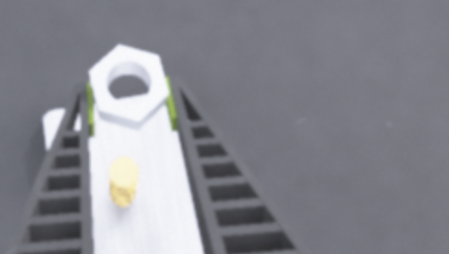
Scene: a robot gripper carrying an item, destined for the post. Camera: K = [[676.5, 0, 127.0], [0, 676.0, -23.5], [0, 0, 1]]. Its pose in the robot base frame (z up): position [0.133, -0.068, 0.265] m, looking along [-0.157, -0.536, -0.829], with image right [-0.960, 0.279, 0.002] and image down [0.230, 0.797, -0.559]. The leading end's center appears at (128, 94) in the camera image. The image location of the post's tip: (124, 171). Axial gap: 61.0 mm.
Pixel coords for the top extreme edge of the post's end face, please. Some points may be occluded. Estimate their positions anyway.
(124, 155)
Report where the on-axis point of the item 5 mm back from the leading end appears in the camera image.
(128, 87)
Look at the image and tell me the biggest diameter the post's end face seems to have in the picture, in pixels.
31 px
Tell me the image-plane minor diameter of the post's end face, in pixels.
30 px
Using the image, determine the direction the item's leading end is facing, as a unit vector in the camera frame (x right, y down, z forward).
[-0.02, 0.48, 0.88]
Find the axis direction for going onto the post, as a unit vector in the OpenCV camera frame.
[-0.02, 0.48, 0.88]
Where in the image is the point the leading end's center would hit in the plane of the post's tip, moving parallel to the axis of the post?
(124, 158)
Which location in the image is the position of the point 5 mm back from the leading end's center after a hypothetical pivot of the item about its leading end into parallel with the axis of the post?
(128, 87)
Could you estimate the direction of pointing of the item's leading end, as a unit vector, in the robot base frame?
[-0.01, -0.09, -1.00]
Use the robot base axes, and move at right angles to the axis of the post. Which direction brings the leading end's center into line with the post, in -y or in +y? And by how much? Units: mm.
+y, 4 mm
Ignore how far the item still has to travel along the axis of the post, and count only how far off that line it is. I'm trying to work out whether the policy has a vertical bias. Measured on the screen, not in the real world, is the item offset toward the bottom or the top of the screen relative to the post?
Top
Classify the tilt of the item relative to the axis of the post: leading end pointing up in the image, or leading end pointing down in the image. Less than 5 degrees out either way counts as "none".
none
